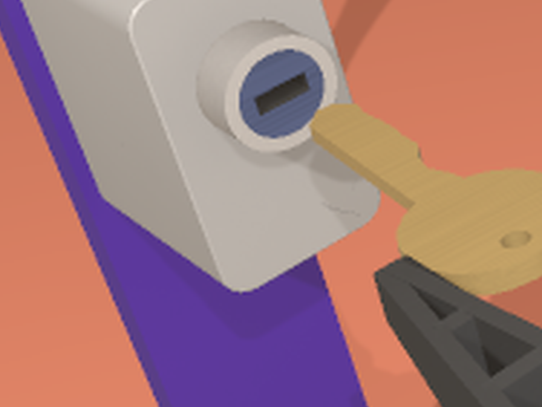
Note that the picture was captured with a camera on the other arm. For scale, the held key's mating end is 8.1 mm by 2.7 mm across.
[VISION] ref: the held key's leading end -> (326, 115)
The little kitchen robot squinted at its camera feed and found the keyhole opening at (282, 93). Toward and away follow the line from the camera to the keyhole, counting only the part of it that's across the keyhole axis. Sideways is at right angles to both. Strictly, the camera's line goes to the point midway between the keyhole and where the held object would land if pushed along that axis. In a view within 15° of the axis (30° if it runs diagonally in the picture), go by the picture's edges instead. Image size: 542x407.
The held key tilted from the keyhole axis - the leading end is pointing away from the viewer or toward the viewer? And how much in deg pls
Away, 3°
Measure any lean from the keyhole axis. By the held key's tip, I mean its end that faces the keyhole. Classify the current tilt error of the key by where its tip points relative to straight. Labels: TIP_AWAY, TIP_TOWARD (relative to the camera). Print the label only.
TIP_AWAY
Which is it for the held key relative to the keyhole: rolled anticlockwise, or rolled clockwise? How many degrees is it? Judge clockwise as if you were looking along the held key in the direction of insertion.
Clockwise, 1°
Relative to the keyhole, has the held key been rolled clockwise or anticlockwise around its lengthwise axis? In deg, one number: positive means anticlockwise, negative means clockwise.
-1
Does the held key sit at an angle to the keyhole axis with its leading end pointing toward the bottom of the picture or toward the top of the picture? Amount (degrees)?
Up, 3°
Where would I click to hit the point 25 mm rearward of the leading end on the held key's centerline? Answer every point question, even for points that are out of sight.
(411, 175)
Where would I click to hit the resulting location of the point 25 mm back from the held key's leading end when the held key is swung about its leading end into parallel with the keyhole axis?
(423, 170)
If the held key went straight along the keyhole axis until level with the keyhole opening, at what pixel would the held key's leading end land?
(289, 93)
